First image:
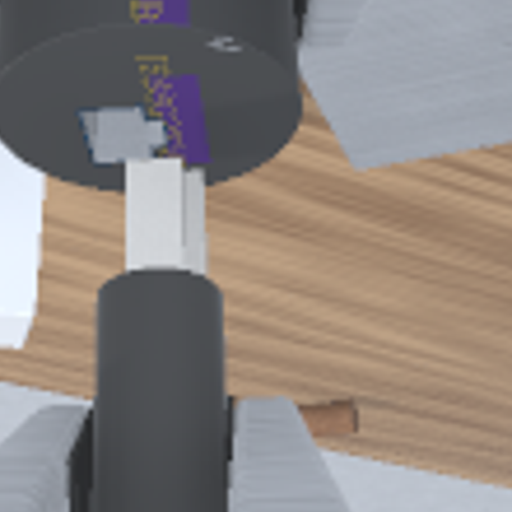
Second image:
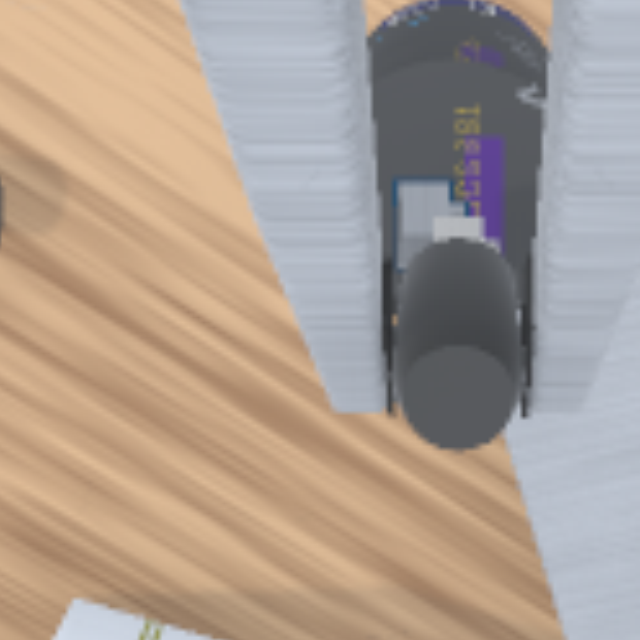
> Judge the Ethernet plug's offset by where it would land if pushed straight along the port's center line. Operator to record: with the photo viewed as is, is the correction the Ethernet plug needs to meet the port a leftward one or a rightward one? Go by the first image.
Leftward
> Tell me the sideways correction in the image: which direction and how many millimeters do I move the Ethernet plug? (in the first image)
Left, 5.2 mm
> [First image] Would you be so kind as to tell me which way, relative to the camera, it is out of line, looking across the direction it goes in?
Away from the camera
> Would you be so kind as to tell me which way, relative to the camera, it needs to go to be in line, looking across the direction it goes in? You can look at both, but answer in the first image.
Toward the camera
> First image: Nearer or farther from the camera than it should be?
farther
